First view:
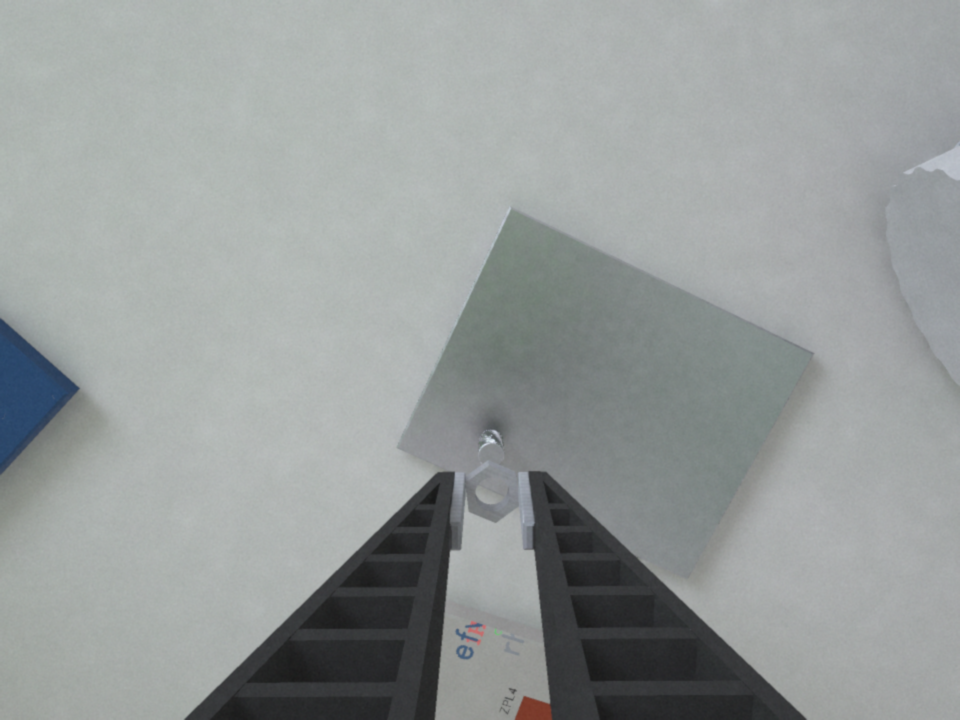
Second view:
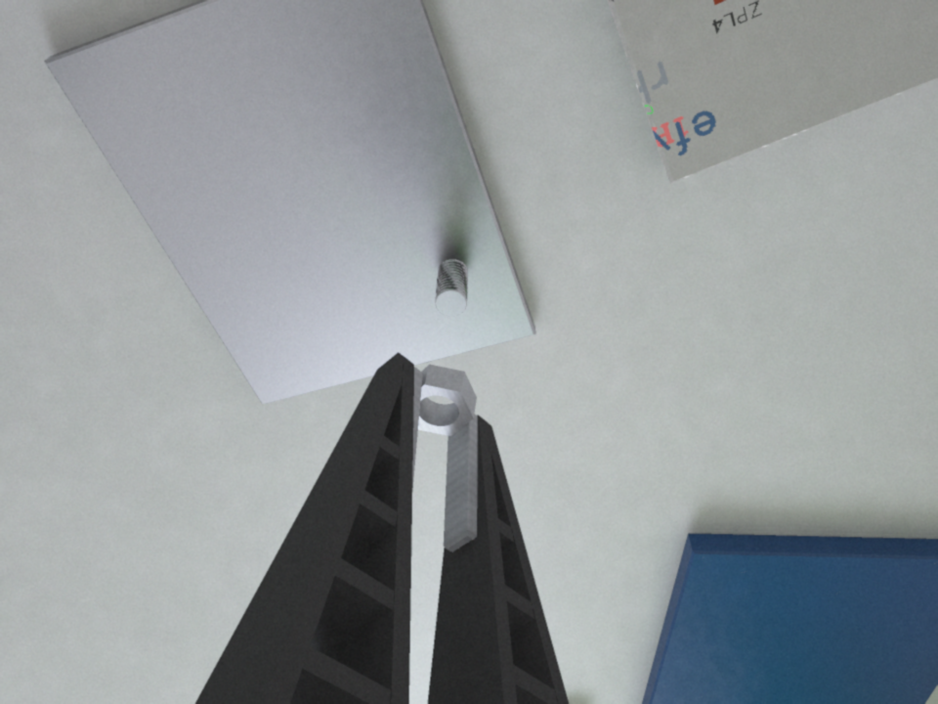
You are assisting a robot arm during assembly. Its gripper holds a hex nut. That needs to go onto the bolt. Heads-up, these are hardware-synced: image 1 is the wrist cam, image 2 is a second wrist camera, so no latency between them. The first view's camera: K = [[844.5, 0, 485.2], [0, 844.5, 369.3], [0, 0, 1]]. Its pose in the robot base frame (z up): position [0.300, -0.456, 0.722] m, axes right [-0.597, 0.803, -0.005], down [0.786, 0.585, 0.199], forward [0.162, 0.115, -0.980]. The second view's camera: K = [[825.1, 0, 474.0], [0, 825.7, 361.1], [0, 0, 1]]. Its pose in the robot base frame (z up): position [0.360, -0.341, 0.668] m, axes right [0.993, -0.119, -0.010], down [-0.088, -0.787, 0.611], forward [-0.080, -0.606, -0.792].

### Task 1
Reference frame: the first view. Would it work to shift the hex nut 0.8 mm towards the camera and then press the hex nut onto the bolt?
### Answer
No. That move goes the wrong way. Swing the hex nut's rear end 2° left and 6° away from the camera, pivoting on its leading end. Move the hex nut 0.8 mm away from the camera. Then guide it straight on.

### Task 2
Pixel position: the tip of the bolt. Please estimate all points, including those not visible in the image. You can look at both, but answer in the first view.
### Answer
(491, 455)

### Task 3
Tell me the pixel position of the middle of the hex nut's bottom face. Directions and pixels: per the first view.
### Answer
(491, 487)

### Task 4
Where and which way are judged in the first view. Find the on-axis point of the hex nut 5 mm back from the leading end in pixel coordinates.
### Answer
(492, 494)

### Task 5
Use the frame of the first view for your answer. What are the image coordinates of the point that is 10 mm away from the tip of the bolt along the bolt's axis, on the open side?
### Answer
(491, 469)

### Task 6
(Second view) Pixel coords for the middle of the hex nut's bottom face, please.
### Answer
(442, 389)

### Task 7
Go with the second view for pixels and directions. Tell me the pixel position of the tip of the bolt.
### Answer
(451, 303)

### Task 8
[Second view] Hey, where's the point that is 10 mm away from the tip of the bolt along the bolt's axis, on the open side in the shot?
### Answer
(449, 336)

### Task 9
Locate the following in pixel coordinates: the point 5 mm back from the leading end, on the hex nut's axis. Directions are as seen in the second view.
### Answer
(438, 410)

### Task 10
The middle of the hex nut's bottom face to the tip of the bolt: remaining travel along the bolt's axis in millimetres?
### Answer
23.4 mm

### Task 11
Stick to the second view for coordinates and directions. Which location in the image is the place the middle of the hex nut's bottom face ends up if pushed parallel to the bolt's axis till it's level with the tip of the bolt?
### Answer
(447, 306)

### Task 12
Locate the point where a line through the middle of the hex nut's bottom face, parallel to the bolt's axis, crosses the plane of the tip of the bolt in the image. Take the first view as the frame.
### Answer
(491, 452)

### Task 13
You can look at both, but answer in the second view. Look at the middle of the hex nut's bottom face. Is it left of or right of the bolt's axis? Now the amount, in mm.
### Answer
Left, 0.5 mm
